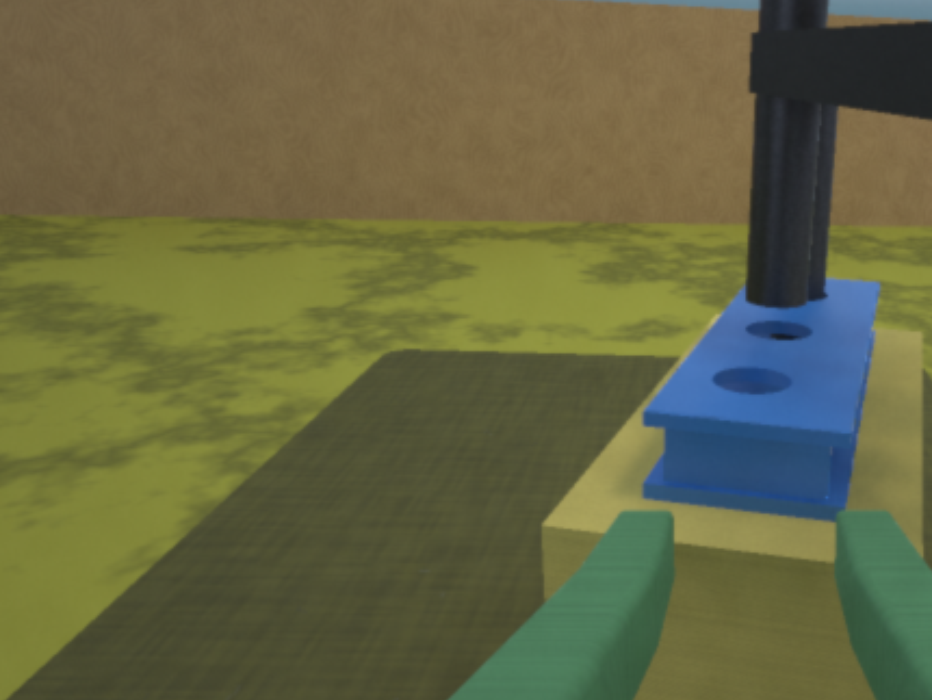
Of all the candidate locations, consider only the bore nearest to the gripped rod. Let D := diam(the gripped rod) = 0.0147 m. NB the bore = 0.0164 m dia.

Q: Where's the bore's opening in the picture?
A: (779, 330)
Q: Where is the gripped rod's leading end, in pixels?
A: (776, 300)
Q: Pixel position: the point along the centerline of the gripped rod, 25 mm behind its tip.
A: (782, 193)
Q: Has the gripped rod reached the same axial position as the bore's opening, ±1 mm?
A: No
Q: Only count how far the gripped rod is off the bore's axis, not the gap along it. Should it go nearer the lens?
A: No
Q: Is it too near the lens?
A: Yes
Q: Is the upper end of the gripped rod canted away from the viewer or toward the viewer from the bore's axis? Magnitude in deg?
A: Away, 1 deg
